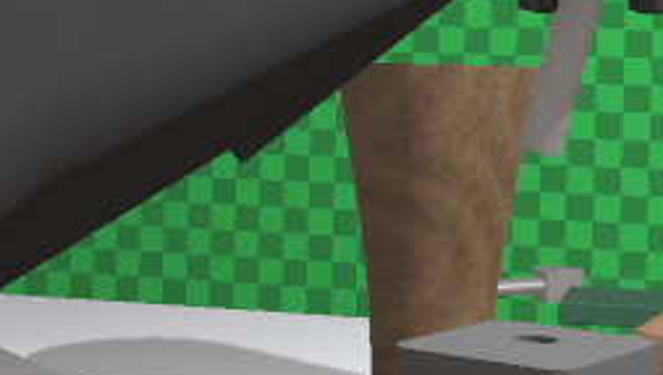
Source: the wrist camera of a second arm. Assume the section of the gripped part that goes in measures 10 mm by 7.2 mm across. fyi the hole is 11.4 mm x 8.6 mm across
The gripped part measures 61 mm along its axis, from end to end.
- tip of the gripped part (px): x=539, y=151
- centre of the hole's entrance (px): x=536, y=339
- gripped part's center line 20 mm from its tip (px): x=561, y=67
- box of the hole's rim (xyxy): [512, 335, 559, 343]
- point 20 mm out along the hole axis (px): x=538, y=252
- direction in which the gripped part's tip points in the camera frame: [-0.25, 0.95, 0.16]
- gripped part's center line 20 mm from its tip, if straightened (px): x=541, y=63
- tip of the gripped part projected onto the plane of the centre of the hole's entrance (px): x=534, y=339

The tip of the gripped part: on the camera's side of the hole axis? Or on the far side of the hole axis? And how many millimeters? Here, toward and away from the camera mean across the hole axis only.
Hard to tell from this view: somewhere between 12.0 mm to the camera's side and 3.0 mm to the far side. A closer look or another angle would help.

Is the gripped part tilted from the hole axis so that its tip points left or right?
left

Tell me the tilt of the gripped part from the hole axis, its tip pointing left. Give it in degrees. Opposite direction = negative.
13

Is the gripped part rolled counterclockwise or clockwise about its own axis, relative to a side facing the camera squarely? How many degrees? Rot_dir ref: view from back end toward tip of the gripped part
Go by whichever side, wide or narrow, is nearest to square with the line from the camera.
Can't tell exactly from this view: probably between 32° clockwise and 4° clockwise. A closer look or another angle would help.

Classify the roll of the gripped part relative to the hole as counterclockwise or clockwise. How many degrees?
Unclear from this view: probably between 4° counterclockwise and 32° counterclockwise. I'd look again from closer, or from another side.

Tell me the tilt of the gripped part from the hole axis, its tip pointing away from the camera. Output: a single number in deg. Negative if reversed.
9

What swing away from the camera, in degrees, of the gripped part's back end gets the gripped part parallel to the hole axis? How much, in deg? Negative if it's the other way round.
9
